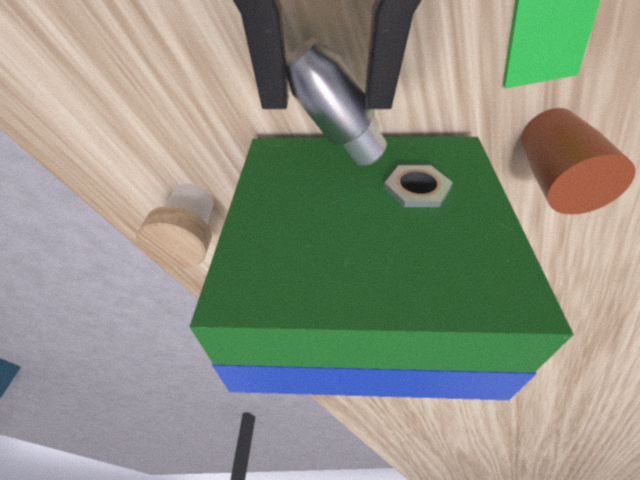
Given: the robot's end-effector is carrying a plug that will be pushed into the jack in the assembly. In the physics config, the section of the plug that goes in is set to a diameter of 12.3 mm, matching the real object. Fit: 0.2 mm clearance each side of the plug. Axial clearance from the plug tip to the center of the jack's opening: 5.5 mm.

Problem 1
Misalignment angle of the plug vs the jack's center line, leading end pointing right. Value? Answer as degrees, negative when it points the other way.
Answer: 33

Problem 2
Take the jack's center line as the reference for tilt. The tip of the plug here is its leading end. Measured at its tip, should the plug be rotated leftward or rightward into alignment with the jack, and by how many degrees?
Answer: Leftward, 33°

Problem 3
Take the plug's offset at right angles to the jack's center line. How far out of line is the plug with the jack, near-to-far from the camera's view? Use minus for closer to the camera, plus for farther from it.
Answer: +5.2 mm

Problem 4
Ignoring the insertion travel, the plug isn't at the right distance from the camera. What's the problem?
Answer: It's too far from the camera.
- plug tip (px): (373, 155)
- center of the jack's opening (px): (418, 182)
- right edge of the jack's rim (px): (437, 184)
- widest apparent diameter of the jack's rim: 38 px
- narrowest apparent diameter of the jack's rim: 22 px
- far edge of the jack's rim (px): (419, 171)
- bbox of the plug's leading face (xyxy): [362, 146, 384, 164]
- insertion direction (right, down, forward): [0.03, 0.68, 0.74]
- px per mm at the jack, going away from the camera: 1.8
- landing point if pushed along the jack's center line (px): (372, 168)
